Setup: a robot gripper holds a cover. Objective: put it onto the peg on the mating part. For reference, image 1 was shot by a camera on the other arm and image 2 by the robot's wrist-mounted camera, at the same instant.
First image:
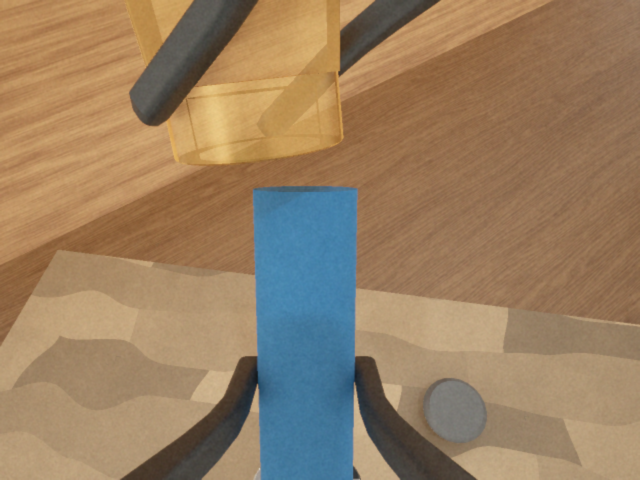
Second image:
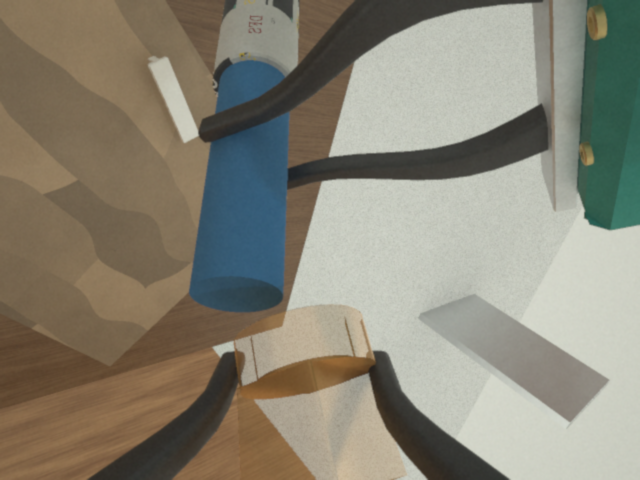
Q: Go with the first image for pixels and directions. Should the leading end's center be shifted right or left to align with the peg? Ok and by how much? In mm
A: 8.0 mm right

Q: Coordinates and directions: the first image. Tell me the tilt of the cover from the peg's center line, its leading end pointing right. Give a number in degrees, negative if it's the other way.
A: 6.8

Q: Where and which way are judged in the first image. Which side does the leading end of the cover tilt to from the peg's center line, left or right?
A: right

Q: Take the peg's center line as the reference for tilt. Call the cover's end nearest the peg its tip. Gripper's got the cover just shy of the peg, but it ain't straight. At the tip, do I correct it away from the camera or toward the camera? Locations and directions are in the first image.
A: Toward

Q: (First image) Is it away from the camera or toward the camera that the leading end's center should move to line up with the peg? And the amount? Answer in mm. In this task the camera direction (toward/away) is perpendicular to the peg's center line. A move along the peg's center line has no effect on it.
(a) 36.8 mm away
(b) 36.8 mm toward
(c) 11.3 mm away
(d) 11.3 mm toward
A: c
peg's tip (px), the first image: [305, 188]
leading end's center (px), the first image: [260, 147]
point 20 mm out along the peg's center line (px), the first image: [304, 82]
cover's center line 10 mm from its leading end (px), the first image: [251, 84]
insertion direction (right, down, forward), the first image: [0.00, 0.98, 0.18]
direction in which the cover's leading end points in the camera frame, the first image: [0.10, 0.93, 0.36]
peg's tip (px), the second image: [236, 296]
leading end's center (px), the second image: [298, 330]
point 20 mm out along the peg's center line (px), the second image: [228, 389]
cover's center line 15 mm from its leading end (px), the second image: [313, 401]
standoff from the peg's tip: 7.6 mm
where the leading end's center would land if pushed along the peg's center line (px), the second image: [299, 297]
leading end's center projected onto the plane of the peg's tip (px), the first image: [261, 192]
